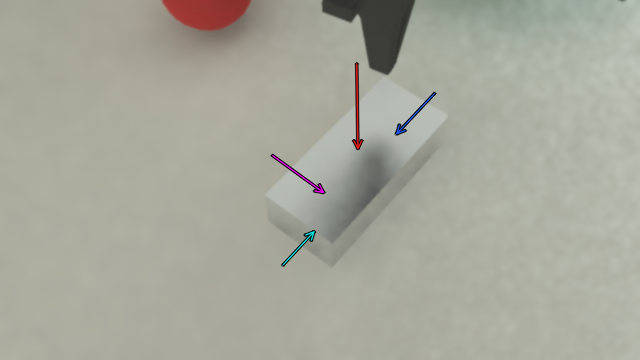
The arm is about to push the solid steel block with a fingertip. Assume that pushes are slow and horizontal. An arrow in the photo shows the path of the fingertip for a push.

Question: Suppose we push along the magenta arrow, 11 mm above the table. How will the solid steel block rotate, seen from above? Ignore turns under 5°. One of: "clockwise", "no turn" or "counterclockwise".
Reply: counterclockwise

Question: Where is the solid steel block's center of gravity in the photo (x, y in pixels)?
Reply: (358, 168)
